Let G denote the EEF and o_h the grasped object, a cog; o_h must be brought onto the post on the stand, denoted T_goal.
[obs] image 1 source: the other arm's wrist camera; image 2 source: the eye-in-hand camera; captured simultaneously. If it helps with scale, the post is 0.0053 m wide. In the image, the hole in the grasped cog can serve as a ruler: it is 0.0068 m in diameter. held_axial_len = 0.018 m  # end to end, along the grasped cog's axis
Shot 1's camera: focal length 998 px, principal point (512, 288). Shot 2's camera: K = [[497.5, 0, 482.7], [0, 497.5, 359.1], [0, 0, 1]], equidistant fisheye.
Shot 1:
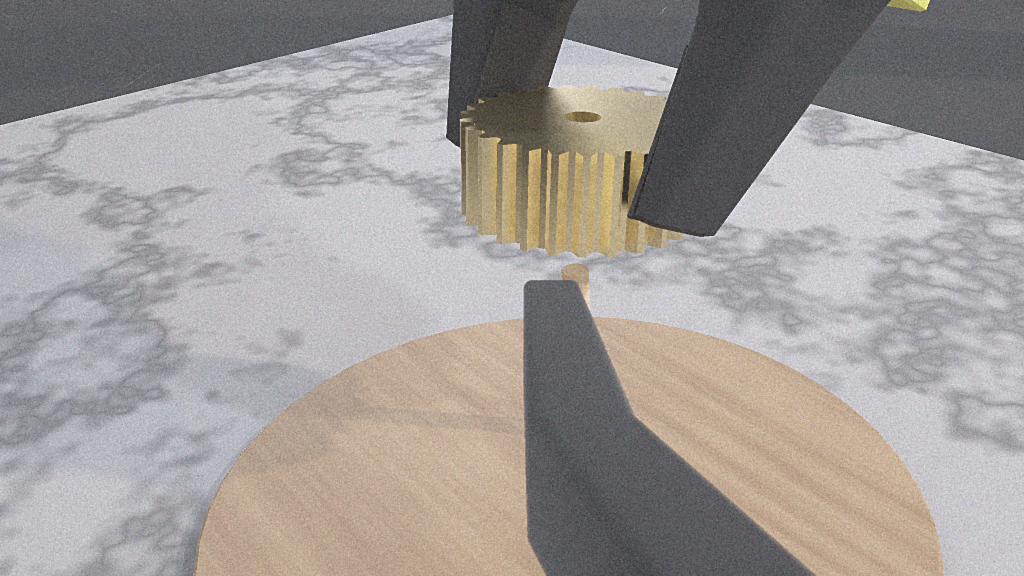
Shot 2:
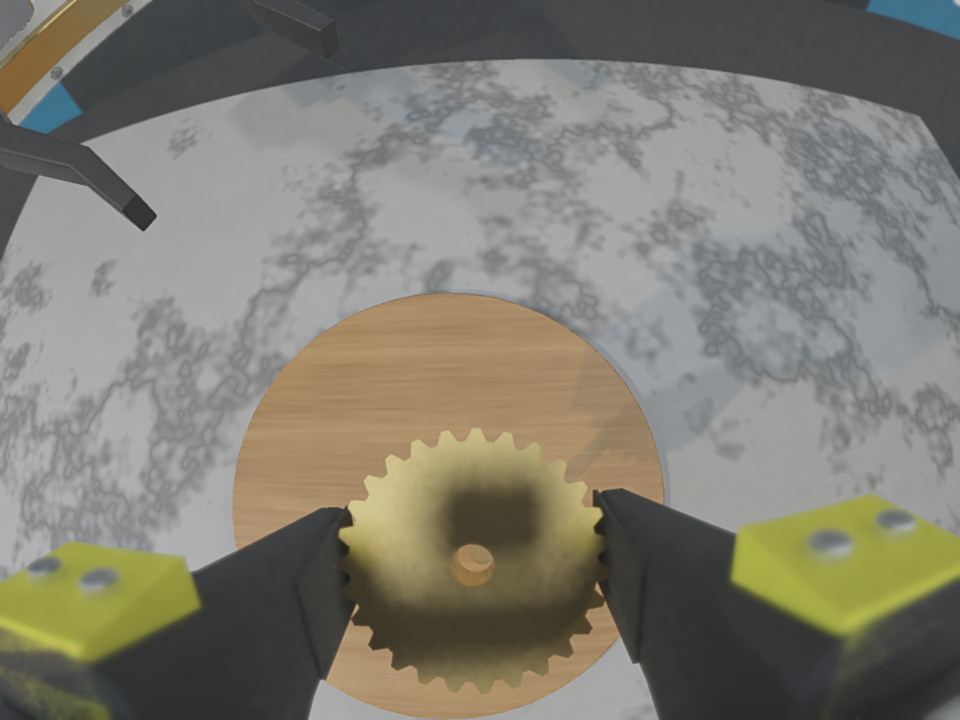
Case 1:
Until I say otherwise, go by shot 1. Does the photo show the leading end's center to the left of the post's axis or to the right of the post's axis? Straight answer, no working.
Right
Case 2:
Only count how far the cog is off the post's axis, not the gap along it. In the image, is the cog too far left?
No
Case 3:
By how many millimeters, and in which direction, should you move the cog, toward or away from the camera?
0.6 mm away from the camera
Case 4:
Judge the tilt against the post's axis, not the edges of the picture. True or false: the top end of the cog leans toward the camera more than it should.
False
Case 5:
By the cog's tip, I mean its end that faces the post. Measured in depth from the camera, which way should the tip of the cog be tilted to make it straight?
Away from the camera
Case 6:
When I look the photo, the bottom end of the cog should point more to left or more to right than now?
right
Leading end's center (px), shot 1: (578, 208)
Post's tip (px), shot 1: (575, 269)
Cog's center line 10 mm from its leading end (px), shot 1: (580, 158)
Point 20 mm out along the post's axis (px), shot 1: (573, 174)
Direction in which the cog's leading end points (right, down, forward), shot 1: [-0.01, 0.90, 0.44]
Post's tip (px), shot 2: (482, 552)
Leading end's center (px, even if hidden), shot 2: (475, 554)
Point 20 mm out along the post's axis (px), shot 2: (480, 554)
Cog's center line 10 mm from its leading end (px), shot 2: (474, 560)
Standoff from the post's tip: 13.3 mm
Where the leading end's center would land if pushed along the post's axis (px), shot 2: (478, 553)
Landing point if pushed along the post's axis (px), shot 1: (579, 271)
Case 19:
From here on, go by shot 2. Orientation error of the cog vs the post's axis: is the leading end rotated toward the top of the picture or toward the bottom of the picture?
Up
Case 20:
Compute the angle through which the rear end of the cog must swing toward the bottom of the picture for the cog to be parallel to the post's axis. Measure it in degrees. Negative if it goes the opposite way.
-5
